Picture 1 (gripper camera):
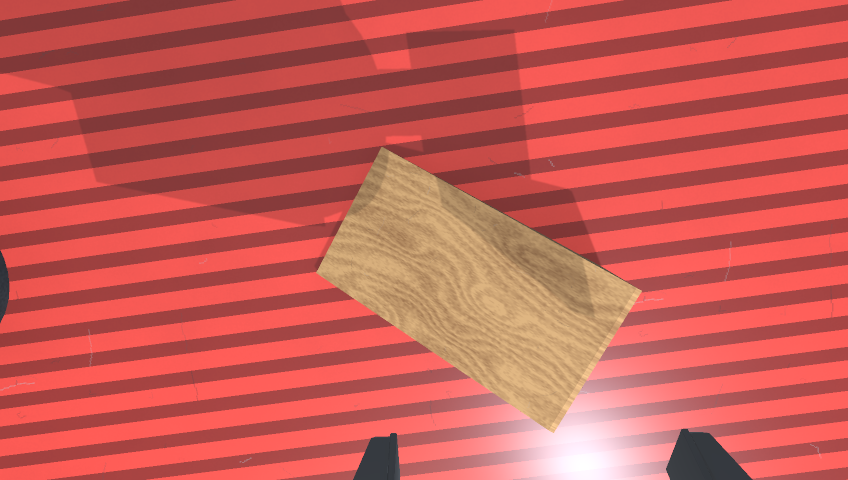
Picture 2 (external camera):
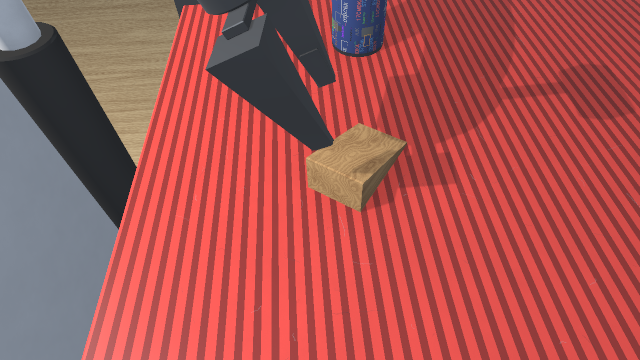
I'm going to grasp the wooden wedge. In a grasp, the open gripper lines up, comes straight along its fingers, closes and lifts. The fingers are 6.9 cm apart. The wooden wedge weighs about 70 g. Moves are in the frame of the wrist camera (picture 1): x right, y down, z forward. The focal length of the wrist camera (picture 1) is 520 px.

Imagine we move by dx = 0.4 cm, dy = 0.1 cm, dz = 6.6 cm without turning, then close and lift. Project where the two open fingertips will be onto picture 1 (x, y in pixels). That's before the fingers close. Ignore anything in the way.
[417, 385] and [599, 382]

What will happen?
It slips out as the fingers close.

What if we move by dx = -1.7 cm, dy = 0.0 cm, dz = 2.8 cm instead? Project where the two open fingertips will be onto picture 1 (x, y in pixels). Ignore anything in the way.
[347, 415] and [572, 411]

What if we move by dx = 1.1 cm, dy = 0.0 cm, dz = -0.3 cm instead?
[440, 457] and [721, 453]

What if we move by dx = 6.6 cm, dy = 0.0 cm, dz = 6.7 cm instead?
[579, 380] and [761, 377]
